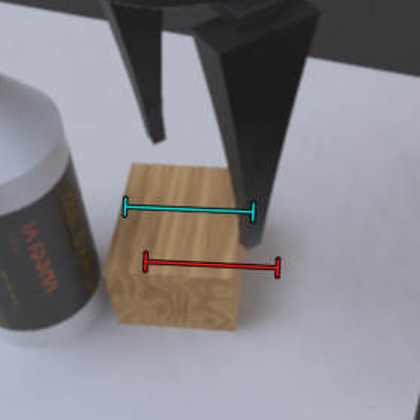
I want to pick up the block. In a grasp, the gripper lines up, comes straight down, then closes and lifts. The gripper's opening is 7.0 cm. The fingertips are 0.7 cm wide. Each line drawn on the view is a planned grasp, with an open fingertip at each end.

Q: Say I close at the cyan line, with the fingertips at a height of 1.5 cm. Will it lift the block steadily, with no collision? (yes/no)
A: yes
